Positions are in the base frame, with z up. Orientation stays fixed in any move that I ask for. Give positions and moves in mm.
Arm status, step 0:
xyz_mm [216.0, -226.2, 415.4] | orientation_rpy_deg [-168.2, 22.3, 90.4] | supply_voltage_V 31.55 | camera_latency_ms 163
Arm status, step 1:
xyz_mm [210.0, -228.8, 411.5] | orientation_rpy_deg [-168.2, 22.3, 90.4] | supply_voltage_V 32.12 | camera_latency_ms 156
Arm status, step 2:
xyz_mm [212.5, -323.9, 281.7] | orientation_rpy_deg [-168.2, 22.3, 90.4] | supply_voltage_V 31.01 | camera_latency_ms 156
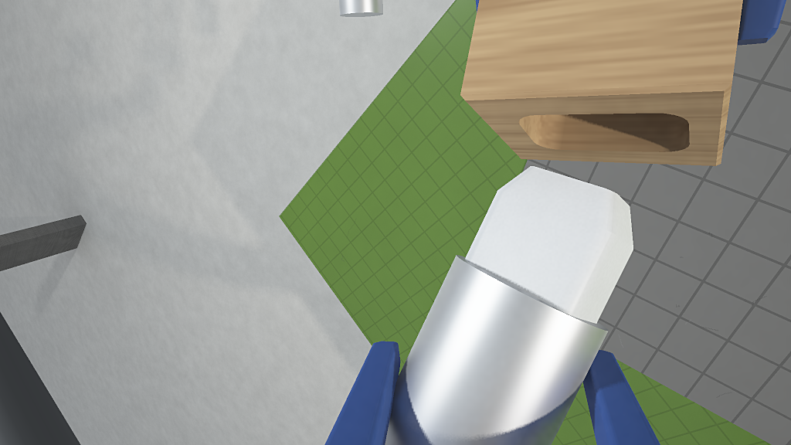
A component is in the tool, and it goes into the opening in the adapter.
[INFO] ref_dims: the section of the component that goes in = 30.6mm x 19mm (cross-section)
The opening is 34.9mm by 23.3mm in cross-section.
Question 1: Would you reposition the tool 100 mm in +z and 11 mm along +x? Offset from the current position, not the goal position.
[11.0, 0.0, 100.0]
